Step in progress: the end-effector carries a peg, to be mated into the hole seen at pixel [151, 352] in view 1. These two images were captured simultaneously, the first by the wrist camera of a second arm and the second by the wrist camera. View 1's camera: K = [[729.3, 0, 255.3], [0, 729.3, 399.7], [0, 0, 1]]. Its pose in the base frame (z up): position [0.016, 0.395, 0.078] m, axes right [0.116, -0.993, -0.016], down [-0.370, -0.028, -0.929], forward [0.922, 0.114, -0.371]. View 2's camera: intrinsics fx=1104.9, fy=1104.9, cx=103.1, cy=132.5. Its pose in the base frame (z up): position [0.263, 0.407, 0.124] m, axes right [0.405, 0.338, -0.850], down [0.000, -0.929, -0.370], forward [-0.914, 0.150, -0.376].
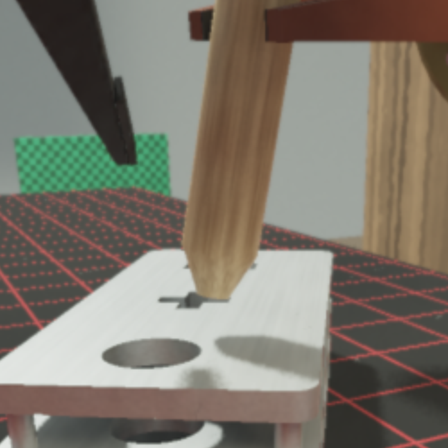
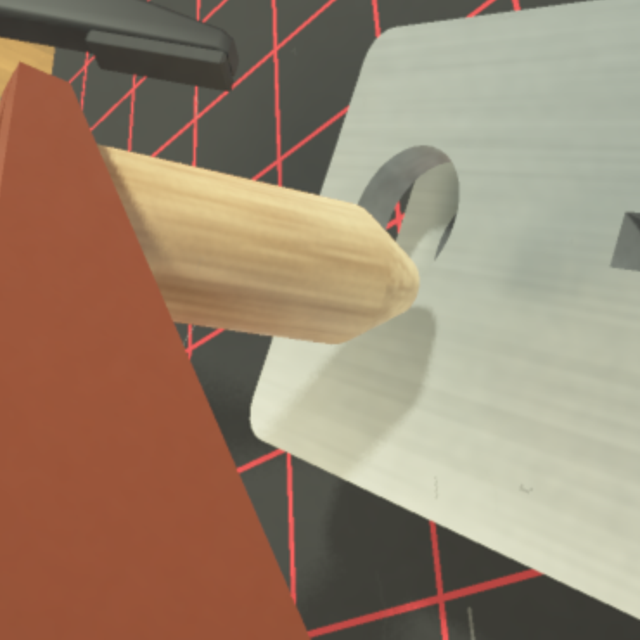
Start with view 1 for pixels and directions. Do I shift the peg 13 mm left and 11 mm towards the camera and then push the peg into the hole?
Not yet. Tilt the peg's back end 11 degrees left and 4 degrees towards the camera, pivoting on its tip. Then make that move, and guide it straight in.
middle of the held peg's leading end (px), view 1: [212, 295]
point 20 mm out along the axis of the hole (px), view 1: [144, 249]
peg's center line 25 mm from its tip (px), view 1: [232, 170]
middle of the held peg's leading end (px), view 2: [396, 284]
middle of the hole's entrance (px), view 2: [401, 216]
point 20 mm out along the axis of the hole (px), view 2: [278, 160]
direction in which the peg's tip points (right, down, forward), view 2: [0.85, 0.20, 0.49]
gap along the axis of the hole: 8 mm
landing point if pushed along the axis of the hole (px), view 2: [449, 306]
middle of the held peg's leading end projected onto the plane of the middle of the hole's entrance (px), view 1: [214, 334]
